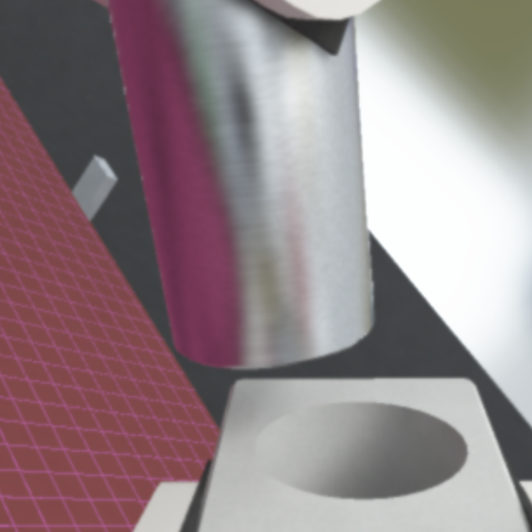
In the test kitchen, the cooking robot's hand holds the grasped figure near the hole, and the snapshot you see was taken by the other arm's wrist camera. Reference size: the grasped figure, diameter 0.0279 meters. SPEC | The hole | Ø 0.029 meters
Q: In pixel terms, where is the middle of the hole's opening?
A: (360, 445)
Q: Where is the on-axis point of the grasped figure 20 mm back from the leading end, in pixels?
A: (254, 180)
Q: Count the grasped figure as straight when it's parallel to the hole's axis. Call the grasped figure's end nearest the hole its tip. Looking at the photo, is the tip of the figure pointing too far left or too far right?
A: It's pointing too far right.
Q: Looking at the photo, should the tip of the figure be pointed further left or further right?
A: It should be pointed further left.
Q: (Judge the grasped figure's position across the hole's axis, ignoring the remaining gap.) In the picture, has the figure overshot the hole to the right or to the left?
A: It has overshot to the left.
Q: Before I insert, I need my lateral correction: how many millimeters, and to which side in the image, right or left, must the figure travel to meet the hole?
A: 11.7 mm, right
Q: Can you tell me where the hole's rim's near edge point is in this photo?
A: (366, 499)
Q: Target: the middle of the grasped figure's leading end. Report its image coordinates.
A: (274, 330)
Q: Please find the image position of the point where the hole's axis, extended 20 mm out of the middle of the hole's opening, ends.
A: (363, 301)
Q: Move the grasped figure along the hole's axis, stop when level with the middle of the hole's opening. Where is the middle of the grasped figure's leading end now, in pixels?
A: (277, 414)
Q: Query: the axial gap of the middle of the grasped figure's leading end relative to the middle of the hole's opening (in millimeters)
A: 12.8
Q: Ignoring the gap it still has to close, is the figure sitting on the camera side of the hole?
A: No
